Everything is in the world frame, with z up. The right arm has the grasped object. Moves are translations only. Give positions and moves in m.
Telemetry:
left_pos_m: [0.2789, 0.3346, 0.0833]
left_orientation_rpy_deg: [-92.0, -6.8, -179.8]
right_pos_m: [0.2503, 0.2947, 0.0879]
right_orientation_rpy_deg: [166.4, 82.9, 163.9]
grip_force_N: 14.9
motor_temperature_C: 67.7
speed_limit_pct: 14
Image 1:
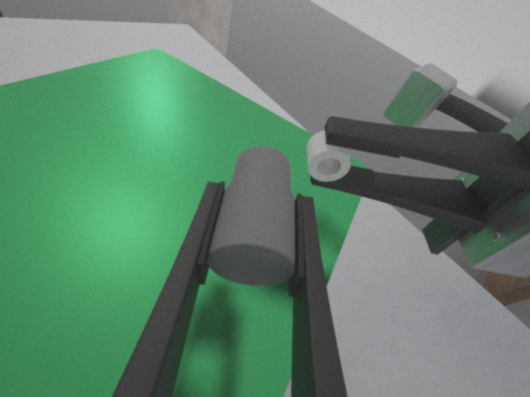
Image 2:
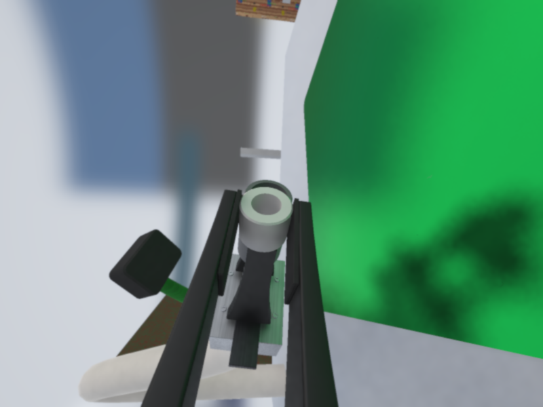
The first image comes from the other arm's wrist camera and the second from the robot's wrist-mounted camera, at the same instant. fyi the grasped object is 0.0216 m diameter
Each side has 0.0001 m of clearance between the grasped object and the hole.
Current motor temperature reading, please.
67.7 C

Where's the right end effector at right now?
[0.2503, 0.2947, 0.0879]
